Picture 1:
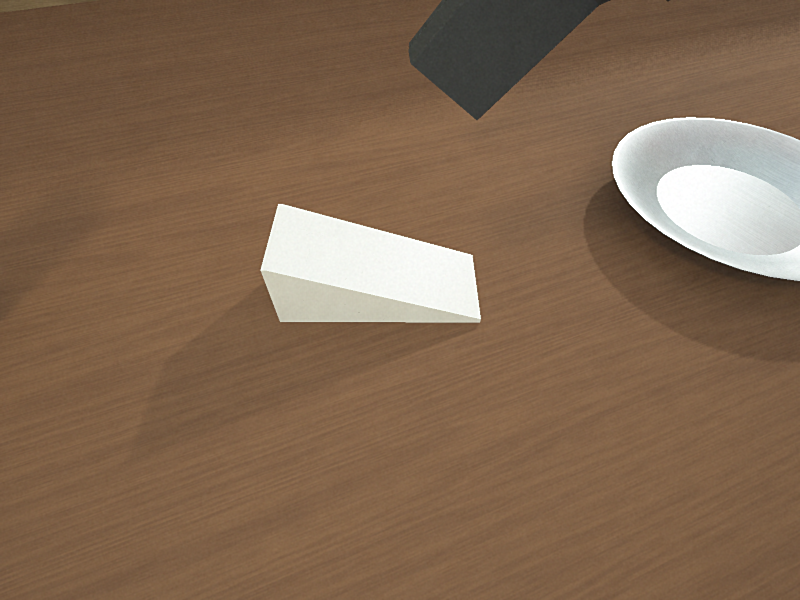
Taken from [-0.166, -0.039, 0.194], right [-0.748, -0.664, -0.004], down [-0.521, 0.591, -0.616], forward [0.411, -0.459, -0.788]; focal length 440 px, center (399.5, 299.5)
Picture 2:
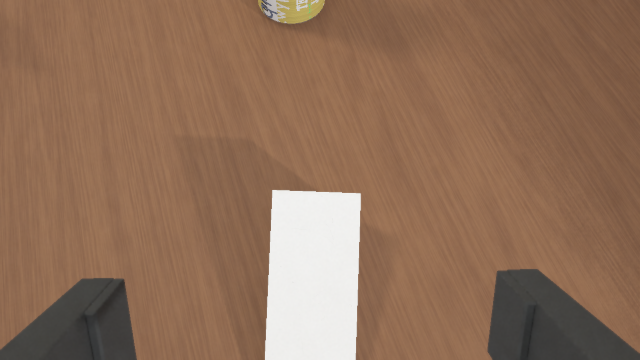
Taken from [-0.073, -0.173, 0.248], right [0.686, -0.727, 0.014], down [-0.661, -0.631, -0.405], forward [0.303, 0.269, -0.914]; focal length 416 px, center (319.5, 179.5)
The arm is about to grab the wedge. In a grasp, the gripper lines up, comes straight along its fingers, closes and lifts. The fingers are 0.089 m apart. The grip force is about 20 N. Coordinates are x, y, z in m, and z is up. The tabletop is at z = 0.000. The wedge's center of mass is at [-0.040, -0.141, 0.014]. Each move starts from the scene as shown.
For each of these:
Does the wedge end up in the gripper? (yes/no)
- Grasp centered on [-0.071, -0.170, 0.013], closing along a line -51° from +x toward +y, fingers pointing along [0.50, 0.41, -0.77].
yes
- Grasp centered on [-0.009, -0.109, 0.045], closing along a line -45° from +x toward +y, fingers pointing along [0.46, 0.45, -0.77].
yes
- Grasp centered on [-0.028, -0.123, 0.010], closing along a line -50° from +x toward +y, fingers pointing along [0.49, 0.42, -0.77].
yes
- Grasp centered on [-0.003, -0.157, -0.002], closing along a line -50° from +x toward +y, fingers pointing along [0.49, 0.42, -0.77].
no
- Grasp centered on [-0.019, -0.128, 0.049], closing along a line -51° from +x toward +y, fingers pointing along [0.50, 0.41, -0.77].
no
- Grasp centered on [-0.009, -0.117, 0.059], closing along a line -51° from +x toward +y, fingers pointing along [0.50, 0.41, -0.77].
no
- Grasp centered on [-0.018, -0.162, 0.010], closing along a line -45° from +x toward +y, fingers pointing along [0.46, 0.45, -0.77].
no
